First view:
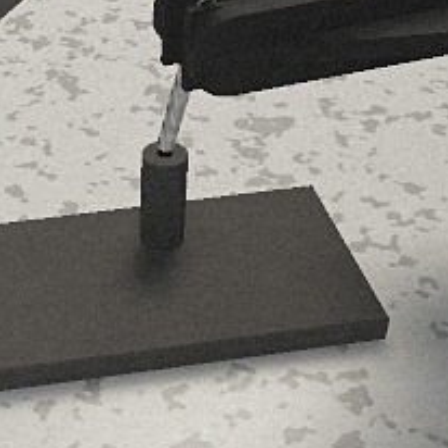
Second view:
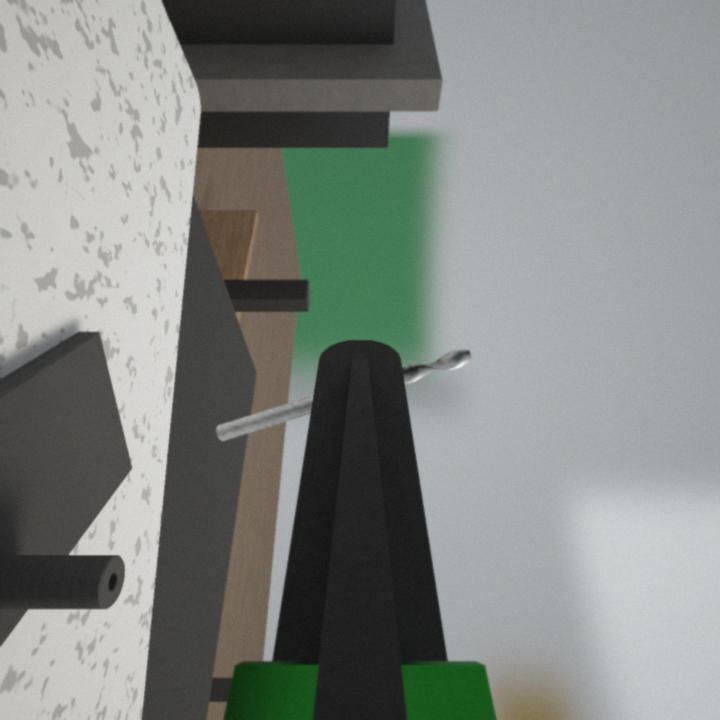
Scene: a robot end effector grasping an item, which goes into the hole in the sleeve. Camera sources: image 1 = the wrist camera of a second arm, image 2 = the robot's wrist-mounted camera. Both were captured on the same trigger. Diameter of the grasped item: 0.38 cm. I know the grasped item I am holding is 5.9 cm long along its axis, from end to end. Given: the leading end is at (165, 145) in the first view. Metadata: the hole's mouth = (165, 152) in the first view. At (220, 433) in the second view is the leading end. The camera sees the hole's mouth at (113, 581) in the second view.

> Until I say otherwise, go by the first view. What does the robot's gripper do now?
Tilt the item's rear end 8 deg left and 19 deg away from the camera, pivoting on its leading end. Move the item 37.1 mm away from the camera. Then guide it straight in.
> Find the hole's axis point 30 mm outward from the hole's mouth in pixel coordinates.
(169, 47)
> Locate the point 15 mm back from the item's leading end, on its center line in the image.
(178, 101)
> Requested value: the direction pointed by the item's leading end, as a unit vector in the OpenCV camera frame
[-0.07, 0.50, 0.86]
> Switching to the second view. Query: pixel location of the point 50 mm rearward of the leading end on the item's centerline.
(428, 367)
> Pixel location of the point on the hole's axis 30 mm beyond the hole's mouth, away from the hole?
(237, 581)
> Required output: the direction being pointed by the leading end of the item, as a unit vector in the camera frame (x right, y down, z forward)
[-0.93, 0.30, 0.19]
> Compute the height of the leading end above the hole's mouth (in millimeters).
27.5 mm
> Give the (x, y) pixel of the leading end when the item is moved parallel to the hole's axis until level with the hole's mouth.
(100, 433)
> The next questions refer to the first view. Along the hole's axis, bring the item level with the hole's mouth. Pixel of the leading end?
(161, 246)
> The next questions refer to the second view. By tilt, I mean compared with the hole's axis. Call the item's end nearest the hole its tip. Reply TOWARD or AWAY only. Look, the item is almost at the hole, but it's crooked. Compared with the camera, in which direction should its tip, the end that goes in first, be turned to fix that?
TOWARD
